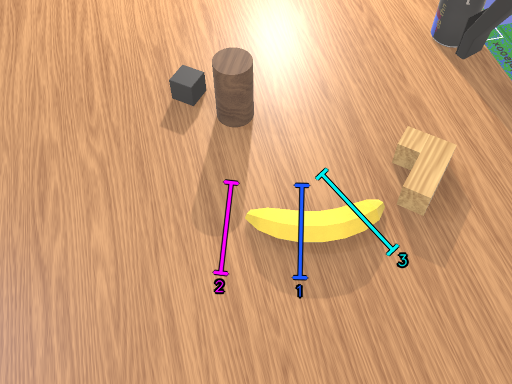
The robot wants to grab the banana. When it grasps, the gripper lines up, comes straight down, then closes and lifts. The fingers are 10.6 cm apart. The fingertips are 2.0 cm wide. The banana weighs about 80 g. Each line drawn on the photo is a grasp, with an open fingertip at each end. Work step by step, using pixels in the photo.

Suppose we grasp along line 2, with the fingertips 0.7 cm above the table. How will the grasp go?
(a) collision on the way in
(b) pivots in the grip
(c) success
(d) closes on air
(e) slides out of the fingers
Open fingertips: [220, 273] and [231, 182]
Way in: clear.
Between the pads: nothing. They close 0.9 cm to the side of it.
Answer: d
